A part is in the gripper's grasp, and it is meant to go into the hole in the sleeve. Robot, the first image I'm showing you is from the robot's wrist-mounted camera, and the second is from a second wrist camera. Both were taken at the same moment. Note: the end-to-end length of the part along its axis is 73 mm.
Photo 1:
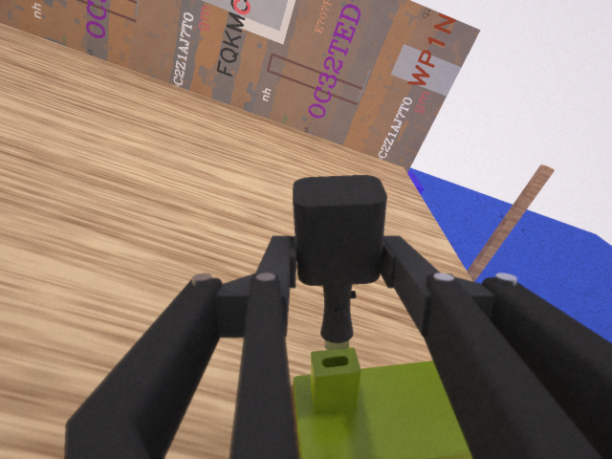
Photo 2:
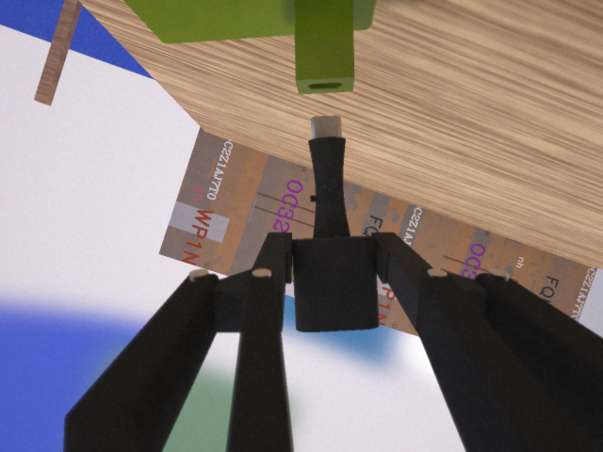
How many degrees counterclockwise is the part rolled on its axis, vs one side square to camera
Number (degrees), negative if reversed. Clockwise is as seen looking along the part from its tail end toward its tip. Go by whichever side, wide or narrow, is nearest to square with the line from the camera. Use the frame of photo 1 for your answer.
+5

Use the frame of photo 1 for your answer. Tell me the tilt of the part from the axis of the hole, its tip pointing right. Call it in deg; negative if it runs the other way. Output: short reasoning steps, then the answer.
Tip at (336, 346)
50 mm back along its center line: (337, 250)
If it were straight, that would be at (341, 249)
The difference has a component of 3.8 px left
At about 2.89 px/mm, that's 3.8 / 2.89 = 1.3 mm
Its tail end leans asin(1.3 / 50) = 1° that way, so its tip points right
Answer: +1

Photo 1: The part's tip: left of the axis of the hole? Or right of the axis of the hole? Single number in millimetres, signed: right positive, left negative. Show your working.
Tip at (336, 346), hole at (335, 361)
Gap along the axis ≈ 11.8 mm
Pushed straight in, it lands at (335, 364)
Its miss has a component of 0.8 px right
Scale that way ≈ 2.28 px/mm
Offset = 0.8 / 2.28 = 0.4 mm
Answer: +0.4

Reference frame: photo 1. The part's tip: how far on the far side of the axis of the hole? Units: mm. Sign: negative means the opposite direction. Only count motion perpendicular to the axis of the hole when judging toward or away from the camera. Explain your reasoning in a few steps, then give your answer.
Photo 1: tip at (336, 346), hole at (335, 361)
Photo 2: tip at (325, 117), hole at (325, 86)
Let g be the gap along the axis, d the offset away from photo 1's camera, and s the offset to the right in photo 1
s ≈ 0.3 mm
In photo 1 it looks 6.1 mm out along the axis: 0.62 g + 0.79 d = 6.1
In photo 2 it looks 10.4 mm out along the axis: 0.93 g + 0.36 d - 0.08 s = 10.4
Solving: g = 11.8 mm, d = -1.5 mm
Answer: -1.5

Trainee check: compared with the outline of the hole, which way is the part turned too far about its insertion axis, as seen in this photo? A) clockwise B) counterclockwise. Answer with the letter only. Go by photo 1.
A

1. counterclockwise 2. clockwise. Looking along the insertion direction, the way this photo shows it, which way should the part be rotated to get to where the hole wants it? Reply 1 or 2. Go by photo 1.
1
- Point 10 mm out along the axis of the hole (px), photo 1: (336, 346)
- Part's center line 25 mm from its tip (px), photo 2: (329, 187)
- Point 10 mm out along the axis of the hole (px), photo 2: (325, 113)
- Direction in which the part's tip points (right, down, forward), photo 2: [-0.05, -1.00, 0.01]
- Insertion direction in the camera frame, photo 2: [-0.02, -1.00, 0.00]
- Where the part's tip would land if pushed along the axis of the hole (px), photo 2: (325, 84)
